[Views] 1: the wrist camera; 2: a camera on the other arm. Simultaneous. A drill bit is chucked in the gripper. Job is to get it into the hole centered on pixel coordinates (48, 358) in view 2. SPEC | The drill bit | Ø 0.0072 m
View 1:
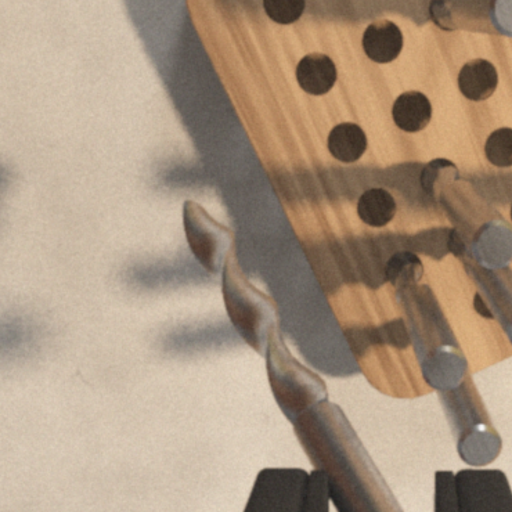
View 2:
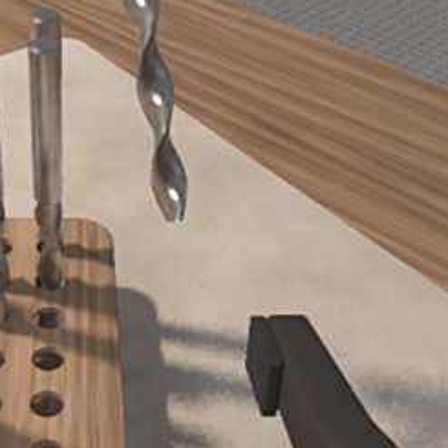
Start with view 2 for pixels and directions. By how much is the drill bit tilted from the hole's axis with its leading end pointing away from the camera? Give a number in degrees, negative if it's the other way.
-31

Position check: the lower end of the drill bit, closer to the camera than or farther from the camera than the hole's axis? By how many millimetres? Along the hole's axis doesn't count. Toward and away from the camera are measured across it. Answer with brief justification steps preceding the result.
Leading end at x=174, y=220, hole at x=48, y=358
Gap along the axis ≈ 45.7 mm
Pushed straight in, it lands at x=159, y=375
Its miss has a component of 12.4 px closer to the camera
Scale that way ≈ 3.09 px/mm
Offset = 12.4 / 3.09 = 4.0 mm
Answer: Closer, 4.0 mm

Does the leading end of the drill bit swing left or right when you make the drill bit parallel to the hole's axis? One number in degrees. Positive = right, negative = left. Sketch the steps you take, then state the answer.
Leading end at x=174, y=220
30 mm back along its center line: x=151, y=66
If it were straight, that would be at x=188, y=84
The difference has a component of 31.9 px left
At about 5.44 px/mm, that's 31.9 / 5.44 = 5.9 mm
Its rear end leans asin(5.9 / 30) = 11° that way, so its leading end points right
Answer: -11
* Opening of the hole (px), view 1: x=347, y=142
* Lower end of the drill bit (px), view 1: x=196, y=215
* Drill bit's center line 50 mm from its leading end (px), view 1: x=319, y=424
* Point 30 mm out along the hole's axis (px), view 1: x=354, y=162
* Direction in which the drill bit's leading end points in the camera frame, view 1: [-0.42, -0.69, 0.59]
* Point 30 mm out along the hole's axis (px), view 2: x=45, y=263
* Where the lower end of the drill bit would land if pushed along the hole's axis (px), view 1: x=216, y=174
